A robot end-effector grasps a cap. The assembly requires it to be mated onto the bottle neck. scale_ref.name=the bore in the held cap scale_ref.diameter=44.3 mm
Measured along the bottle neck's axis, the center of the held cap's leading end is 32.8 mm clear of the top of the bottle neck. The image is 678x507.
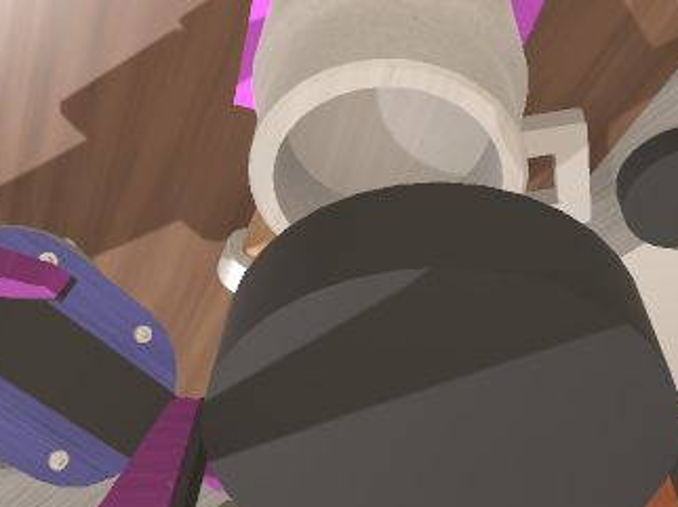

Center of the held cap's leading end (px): (431, 354)
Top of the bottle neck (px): (387, 186)
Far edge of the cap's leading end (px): (430, 480)
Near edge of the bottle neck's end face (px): (382, 67)
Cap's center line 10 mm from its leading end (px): (435, 422)
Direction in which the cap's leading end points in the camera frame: [0.05, -0.58, 0.81]
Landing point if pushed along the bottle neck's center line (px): (424, 181)
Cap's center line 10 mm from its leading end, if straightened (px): (435, 428)
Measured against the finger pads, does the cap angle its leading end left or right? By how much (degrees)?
0 deg
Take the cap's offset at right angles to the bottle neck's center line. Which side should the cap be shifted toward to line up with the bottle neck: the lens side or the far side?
the far side
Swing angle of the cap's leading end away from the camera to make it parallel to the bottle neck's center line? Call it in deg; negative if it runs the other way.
-6
